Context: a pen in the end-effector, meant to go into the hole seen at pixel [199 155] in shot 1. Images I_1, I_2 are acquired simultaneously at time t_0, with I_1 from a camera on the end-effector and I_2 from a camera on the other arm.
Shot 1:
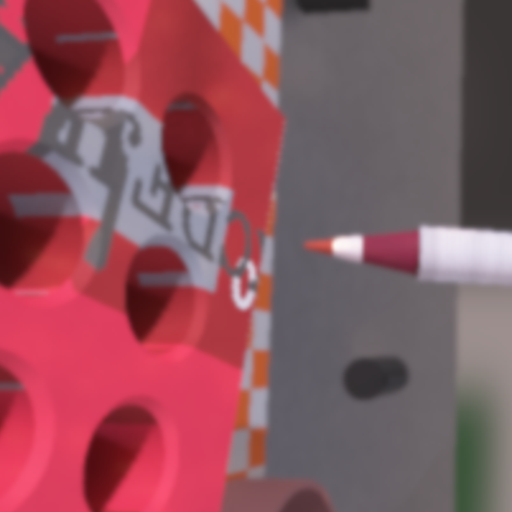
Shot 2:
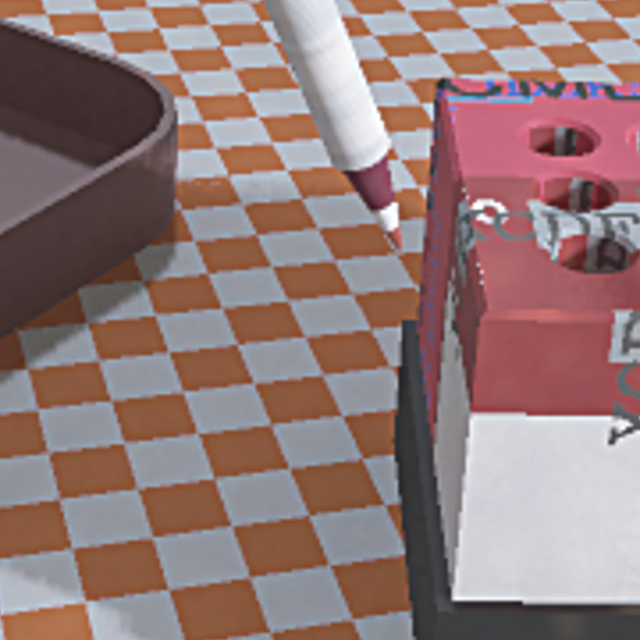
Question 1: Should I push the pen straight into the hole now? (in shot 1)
Not yet. Swing the pen's tail end 6° toward the top of the picture and 22° nearer to the camera, pivoting on its leading end. Move the pen 11.8 mm toward the top of the picture and 24.4 mm nearer to the camera. Then slide it straight in.
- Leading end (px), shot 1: (305, 245)
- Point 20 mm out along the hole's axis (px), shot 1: (371, 149)
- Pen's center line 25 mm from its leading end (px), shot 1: (468, 256)
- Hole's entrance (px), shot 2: (591, 249)
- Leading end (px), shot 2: (399, 248)
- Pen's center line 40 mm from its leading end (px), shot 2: (301, 8)
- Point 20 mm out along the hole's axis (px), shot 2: (607, 122)
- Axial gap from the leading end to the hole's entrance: 0.3 mm
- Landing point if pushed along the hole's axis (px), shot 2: (399, 250)
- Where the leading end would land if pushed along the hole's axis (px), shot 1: (303, 245)

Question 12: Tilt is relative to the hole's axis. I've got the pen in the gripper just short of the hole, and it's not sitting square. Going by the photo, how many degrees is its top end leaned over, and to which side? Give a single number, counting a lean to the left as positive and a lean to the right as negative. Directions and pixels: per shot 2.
21°

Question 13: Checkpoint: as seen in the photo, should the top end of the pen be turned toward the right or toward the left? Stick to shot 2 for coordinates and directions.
right

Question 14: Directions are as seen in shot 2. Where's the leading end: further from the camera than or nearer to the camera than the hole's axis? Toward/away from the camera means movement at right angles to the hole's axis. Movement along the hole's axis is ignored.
Nearer

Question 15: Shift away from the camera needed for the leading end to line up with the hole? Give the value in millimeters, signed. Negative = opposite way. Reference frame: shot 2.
5.5
